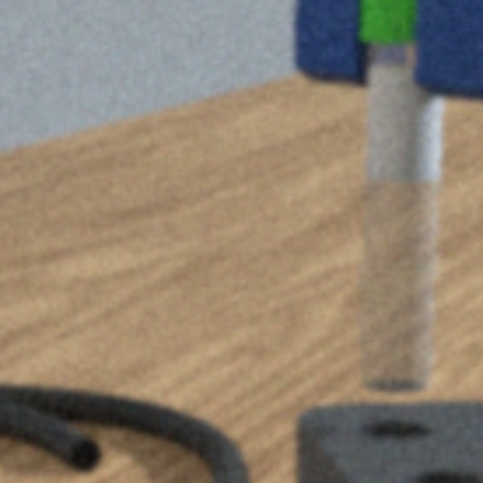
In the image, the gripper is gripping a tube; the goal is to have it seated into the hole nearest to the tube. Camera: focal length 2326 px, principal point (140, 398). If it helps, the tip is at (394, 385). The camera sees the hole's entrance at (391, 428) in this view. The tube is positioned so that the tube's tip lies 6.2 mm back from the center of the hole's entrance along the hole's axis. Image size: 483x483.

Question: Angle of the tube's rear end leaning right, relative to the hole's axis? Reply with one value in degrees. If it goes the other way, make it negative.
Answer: 0
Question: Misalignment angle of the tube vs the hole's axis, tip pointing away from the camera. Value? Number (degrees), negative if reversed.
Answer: 0
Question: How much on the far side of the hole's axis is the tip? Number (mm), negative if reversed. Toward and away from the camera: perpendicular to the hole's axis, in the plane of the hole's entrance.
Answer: 0
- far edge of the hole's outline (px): (392, 420)
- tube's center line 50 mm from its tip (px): (408, 20)
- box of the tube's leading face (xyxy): [362, 378, 426, 393]
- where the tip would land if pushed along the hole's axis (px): (393, 429)
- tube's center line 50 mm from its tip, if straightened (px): (408, 20)
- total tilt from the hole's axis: 0 deg
